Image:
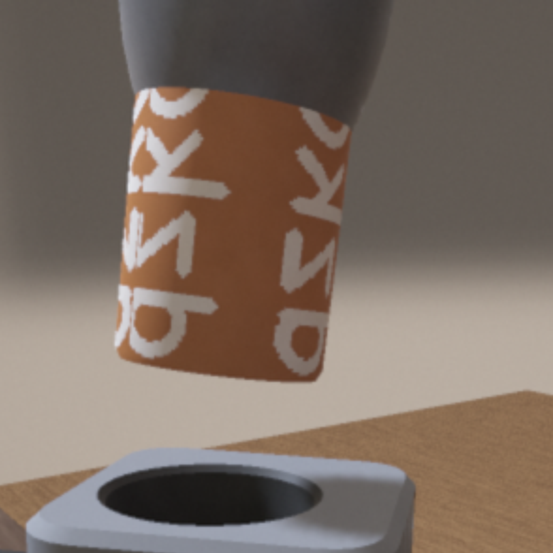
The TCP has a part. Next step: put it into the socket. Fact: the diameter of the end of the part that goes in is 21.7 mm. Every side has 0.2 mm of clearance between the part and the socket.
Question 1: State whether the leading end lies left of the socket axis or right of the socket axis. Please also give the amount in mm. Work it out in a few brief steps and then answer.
Leading end at [220, 368], socket at [212, 491]
Gap along the axis ≈ 13.1 mm
Pushed straight in, it lands at [219, 486]
Its miss has a component of 6.9 px right
Scale that way ≈ 9.34 px/mm
Offset = 6.9 / 9.34 = 0.7 mm
Answer: Right, 0.7 mm

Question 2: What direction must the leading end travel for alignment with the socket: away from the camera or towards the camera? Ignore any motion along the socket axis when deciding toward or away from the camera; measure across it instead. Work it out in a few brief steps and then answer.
Leading end at [220, 368], socket at [212, 491]
Gap along the axis ≈ 13.1 mm
Pushed straight in, it lands at [219, 486]
Its miss has a component of 5.3 px away from the camera
Scale that way ≈ 2.55 px/mm
Offset = 5.3 / 2.55 = 2.1 mm
Answer: Towards

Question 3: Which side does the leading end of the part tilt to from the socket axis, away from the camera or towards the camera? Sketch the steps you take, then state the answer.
If it were straight, the part would be seen about 81° from end-on
It's seen about 85° from end-on
Its back end leans 85 - 81 = 4° away from the camera, so its leading end points towards the camera
Answer: Towards

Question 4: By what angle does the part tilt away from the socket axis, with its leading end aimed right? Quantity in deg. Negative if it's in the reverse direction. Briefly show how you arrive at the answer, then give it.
Leading end at [220, 368]
30 mm back along its center line: [250, 72]
If it were straight, that would be at [221, 64]
The difference has a component of 28.9 px right
At about 10.2 px/mm, that's 28.9 / 10.2 = 2.8 mm
Its back end leans asin(2.8 / 30) = 5° that way, so its leading end points left
Answer: -5

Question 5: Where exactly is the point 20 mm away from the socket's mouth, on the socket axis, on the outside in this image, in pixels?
[213, 303]

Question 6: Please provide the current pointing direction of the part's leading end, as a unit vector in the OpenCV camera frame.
[-0.13, 0.98, 0.17]
